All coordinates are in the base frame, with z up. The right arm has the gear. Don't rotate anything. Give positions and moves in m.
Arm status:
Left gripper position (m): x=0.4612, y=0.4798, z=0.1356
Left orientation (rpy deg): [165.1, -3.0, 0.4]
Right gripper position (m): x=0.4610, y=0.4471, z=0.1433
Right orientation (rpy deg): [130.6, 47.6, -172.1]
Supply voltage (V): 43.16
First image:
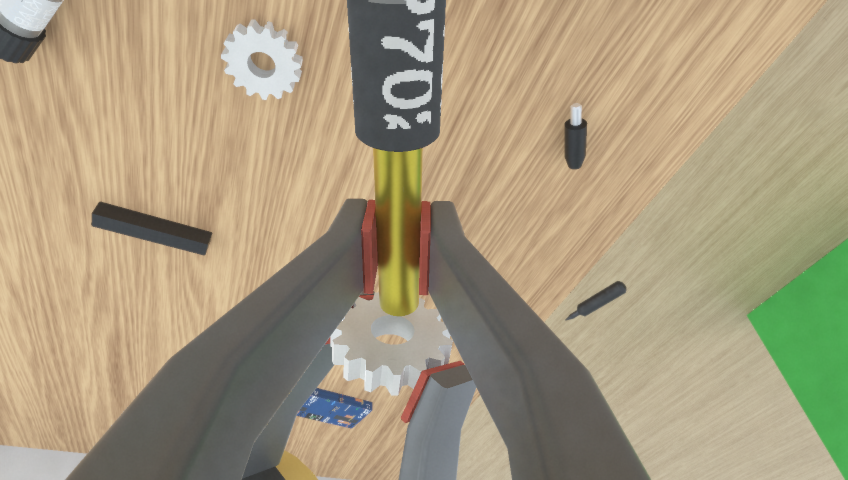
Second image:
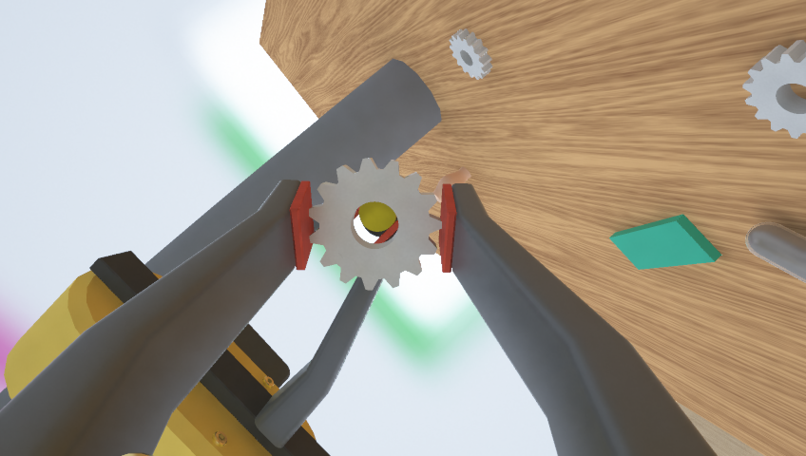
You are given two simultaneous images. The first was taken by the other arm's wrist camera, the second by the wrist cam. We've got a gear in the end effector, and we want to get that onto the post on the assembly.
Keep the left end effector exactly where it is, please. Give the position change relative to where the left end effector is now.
x=0.0000, y=0.0000, z=0.0000
